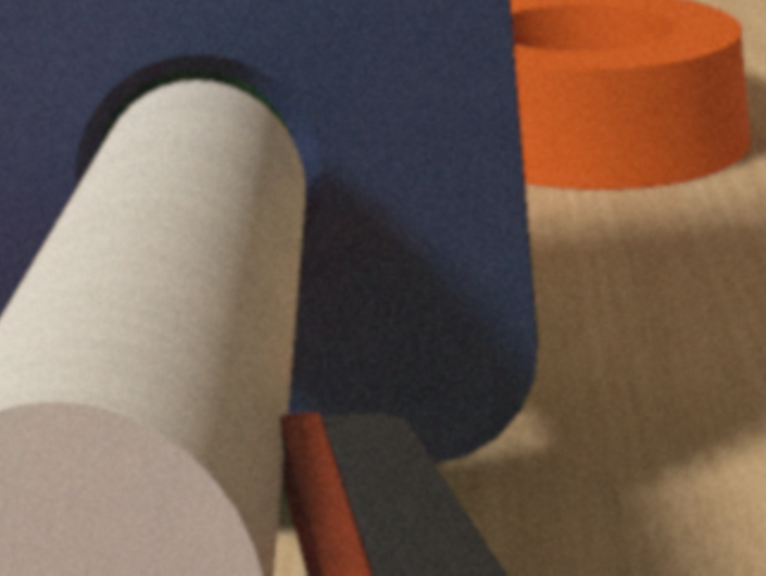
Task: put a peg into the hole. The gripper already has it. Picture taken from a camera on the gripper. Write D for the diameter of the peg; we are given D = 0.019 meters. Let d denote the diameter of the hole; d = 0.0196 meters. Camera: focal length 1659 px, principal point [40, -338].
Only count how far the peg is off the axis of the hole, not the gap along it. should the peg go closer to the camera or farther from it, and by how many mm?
farther from the camera, 1.0 mm

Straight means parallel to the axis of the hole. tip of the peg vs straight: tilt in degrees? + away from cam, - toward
+7°

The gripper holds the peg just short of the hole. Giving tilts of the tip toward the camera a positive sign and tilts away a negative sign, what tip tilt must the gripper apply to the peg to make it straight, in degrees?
+7°

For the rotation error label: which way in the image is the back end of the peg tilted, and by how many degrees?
Left, 8°

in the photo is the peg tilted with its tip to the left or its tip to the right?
right
